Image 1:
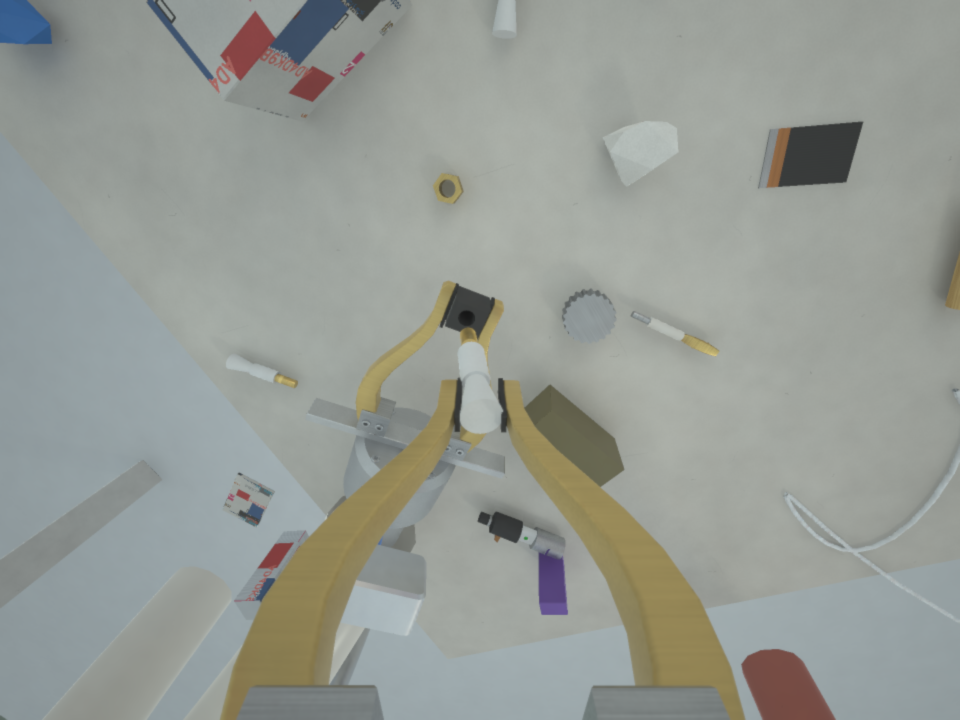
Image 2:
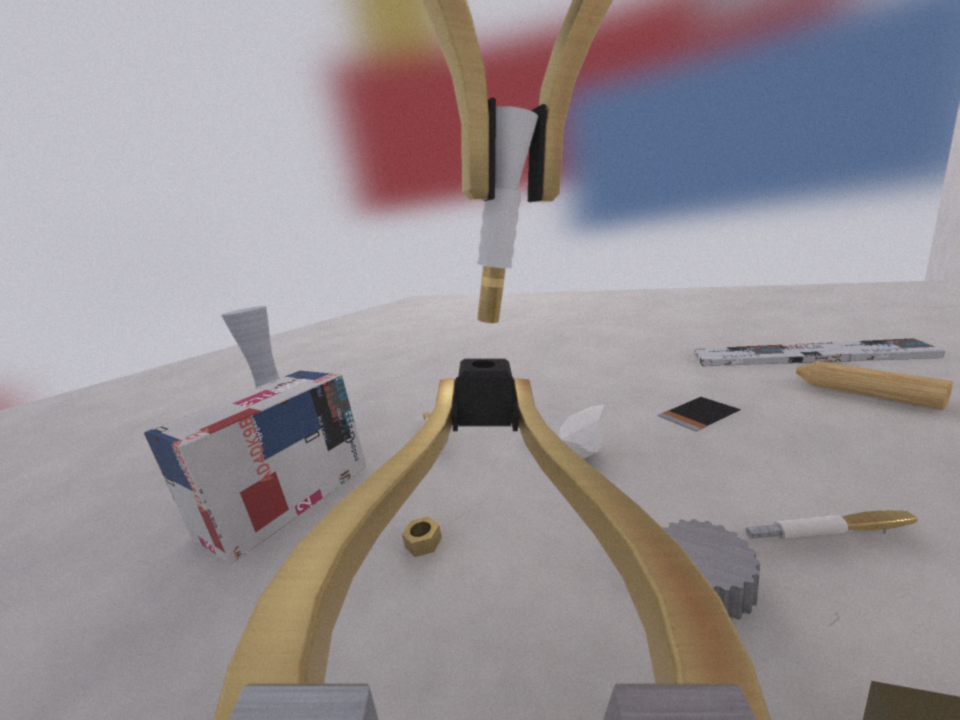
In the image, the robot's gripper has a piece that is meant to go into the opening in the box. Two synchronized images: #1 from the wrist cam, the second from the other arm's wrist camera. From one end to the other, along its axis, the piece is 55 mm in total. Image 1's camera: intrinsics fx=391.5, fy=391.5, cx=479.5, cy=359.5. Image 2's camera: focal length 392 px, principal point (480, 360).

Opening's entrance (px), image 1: (466, 318)
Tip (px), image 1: (467, 334)
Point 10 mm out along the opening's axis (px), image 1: (466, 326)
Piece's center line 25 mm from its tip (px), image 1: (473, 365)
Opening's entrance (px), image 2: (483, 364)
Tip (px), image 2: (488, 320)
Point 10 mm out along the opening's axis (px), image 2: (483, 333)
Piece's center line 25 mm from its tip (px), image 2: (498, 234)
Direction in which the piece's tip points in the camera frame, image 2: [-0.11, 0.94, 0.32]
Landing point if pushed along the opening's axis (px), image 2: (487, 365)
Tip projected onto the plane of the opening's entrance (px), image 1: (468, 321)
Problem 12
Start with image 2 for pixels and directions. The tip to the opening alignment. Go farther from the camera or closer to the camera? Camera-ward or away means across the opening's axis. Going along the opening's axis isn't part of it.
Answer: Farther
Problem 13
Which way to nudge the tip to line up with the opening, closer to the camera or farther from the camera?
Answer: Farther
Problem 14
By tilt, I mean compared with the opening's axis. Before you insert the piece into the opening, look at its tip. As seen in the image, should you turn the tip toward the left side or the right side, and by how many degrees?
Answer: The right side, 6 degrees
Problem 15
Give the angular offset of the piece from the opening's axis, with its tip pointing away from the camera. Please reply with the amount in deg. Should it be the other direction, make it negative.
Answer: 0
